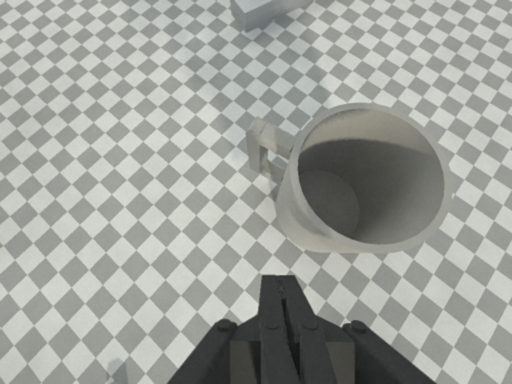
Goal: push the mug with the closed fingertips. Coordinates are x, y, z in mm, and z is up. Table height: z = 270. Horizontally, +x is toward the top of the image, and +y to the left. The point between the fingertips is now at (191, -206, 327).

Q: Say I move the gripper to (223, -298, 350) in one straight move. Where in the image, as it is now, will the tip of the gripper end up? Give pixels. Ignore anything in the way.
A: (483, 223)

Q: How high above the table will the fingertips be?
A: 80 mm

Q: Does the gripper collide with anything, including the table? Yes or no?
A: Yes
